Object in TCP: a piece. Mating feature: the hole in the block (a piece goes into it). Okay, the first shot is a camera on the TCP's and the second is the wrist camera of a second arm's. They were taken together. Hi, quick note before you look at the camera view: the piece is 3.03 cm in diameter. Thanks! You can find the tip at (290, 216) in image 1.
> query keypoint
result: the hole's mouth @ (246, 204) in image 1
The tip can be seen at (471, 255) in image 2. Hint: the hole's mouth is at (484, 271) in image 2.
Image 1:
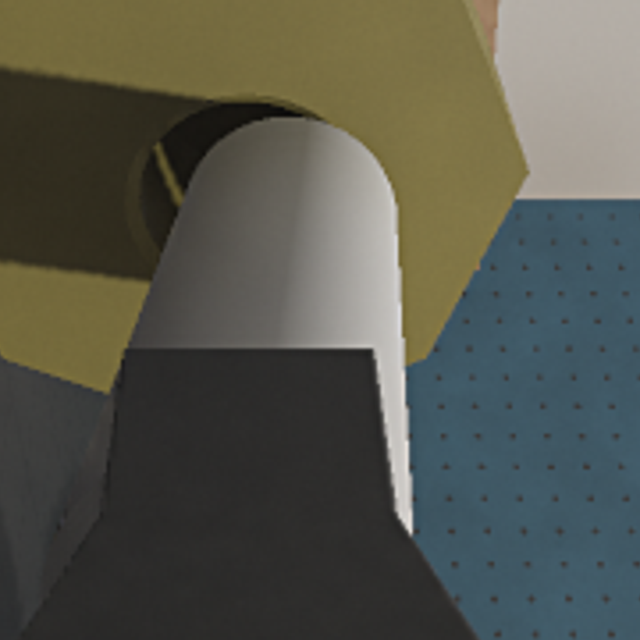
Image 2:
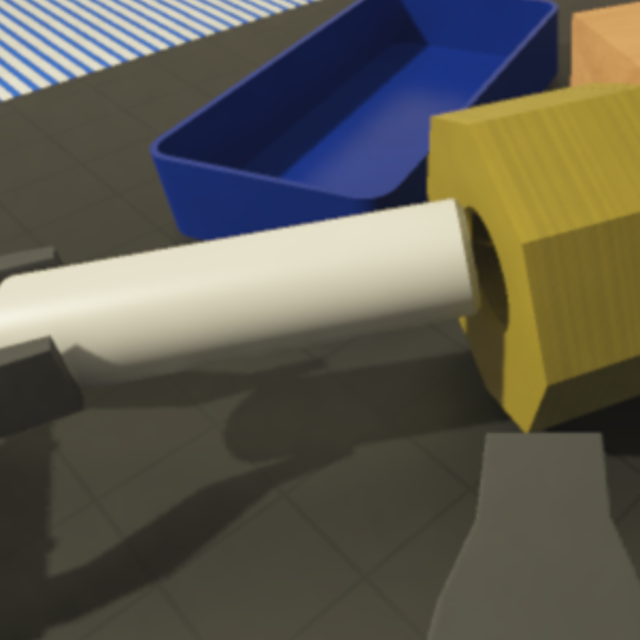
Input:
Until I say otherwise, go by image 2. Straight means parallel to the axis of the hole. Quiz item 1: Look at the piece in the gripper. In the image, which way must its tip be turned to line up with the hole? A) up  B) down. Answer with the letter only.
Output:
A
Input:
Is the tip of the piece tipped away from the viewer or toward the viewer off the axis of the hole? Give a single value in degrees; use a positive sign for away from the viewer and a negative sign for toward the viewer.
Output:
-12
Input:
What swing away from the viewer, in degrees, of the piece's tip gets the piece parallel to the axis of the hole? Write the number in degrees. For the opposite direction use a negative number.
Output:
+12
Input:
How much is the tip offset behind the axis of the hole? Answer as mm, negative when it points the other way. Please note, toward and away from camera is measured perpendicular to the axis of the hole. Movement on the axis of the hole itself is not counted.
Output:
-4.2
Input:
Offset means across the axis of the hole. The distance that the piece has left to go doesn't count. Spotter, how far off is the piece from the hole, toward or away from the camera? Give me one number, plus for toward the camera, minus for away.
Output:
+4.2 mm
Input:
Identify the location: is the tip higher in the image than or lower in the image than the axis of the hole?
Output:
Higher
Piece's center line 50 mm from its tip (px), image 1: (270, 343)
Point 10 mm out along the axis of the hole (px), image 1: (246, 239)
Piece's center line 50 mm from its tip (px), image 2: (276, 291)
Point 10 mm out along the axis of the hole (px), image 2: (448, 280)
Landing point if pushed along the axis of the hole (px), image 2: (483, 252)
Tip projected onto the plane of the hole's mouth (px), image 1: (289, 205)
